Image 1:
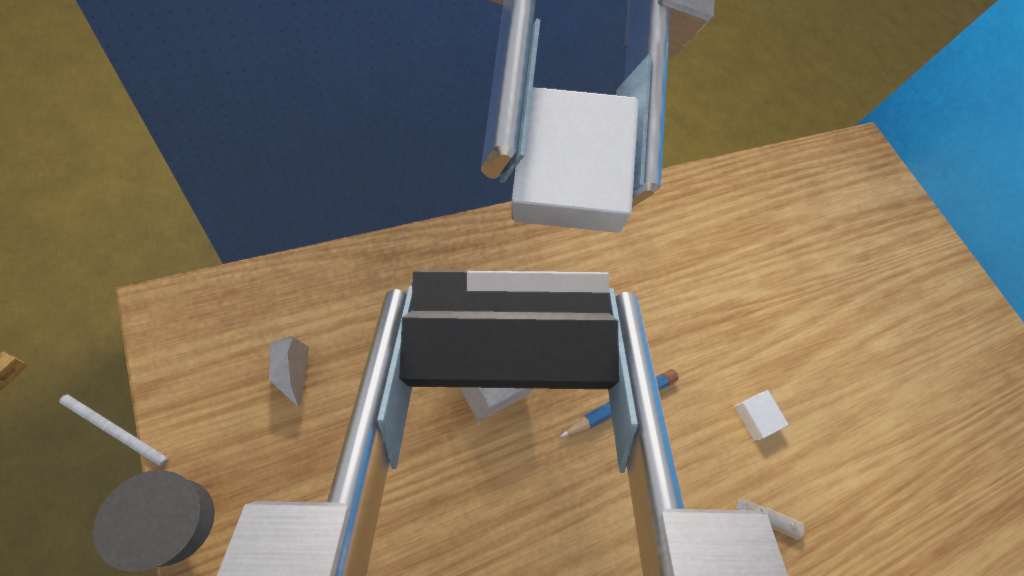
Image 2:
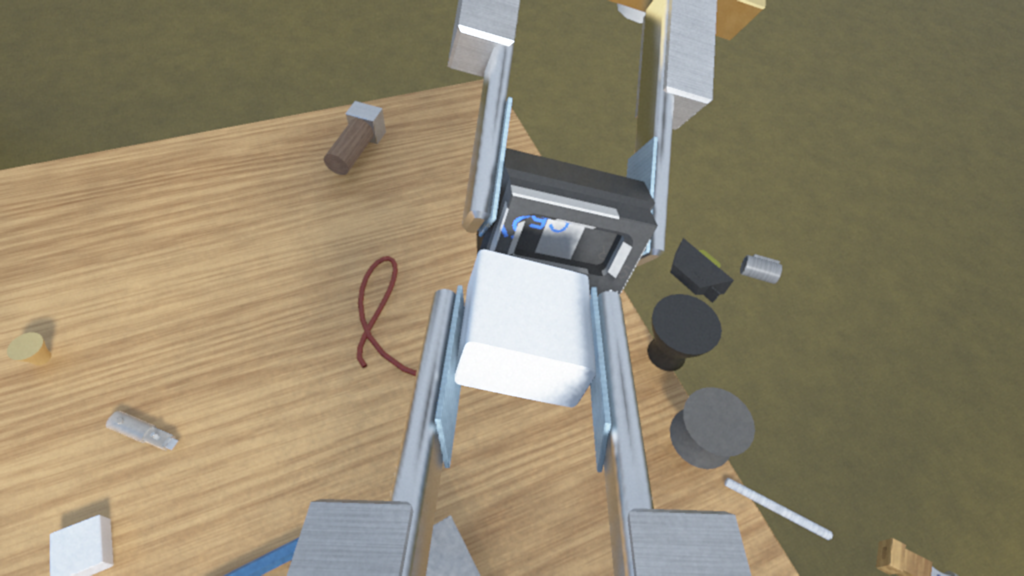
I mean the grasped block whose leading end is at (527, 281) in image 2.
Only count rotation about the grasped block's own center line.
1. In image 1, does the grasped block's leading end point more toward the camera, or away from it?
toward
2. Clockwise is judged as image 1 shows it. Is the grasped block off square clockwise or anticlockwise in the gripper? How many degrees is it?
anticlockwise, 17°
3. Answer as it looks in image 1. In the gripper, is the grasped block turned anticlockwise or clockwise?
anticlockwise
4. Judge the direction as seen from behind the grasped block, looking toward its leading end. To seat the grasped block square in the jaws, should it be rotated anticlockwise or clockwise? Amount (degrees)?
anticlockwise, 17°
